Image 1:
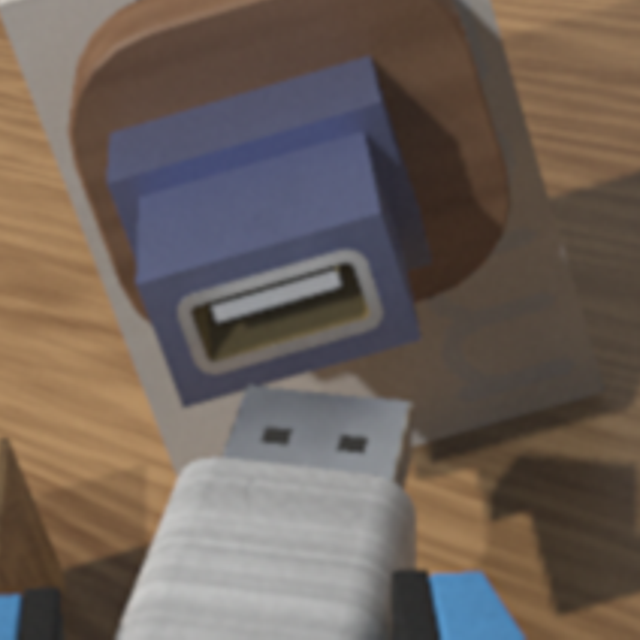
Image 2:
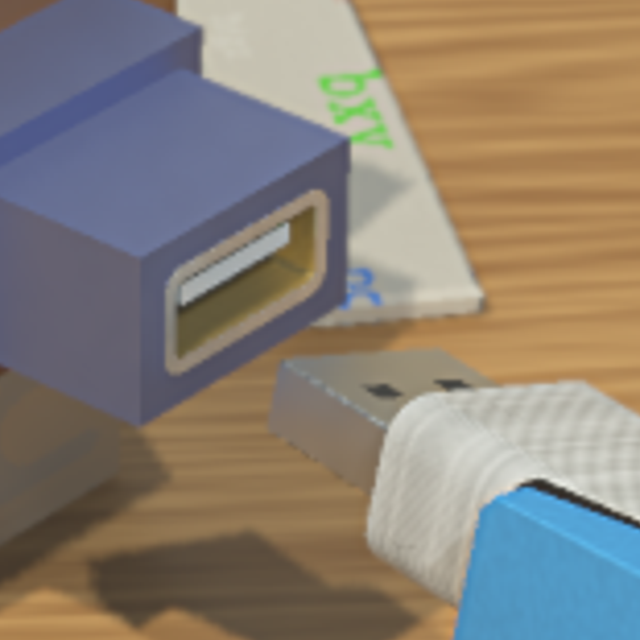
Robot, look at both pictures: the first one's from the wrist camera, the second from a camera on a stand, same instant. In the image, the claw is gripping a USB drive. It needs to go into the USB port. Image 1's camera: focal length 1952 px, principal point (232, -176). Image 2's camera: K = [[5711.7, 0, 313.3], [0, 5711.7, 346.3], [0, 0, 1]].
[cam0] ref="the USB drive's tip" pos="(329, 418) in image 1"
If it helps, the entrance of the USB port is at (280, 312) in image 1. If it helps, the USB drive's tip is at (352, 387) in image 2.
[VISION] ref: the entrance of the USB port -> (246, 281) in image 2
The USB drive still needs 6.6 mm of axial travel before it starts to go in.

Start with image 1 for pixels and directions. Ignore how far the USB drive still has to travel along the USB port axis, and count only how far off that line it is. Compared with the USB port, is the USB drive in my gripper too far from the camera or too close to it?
It's too far from the camera.

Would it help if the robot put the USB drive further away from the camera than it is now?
No

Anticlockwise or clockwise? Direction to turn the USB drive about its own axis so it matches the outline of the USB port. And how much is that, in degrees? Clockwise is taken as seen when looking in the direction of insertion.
15° anticlockwise

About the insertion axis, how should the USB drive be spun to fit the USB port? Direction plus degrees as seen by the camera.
CCW 15°

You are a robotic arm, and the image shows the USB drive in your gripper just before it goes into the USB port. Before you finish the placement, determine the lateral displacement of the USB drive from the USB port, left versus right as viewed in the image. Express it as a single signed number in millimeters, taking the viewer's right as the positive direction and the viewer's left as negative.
+3 mm

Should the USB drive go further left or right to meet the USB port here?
left
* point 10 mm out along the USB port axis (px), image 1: (288, 391)
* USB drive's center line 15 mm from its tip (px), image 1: (289, 557)
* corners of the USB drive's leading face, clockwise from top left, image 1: (246, 382), (412, 399), (413, 453), (248, 435)
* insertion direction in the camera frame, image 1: [-0.03, -0.31, 0.95]
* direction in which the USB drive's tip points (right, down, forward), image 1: [0.22, -0.32, 0.92]
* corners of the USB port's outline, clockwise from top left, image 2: (175, 284), (316, 201), (315, 277), (175, 361)
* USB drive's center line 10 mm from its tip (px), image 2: (457, 454)
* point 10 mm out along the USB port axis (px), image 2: (381, 339)
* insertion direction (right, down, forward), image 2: [-0.77, -0.34, 0.54]
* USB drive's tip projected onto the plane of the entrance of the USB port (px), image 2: (264, 349)
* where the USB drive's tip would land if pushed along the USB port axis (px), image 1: (322, 365)

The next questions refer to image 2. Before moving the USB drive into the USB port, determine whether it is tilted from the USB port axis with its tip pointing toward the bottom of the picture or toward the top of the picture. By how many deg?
6° up

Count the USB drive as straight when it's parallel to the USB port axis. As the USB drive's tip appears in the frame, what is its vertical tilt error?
Tip tilted up
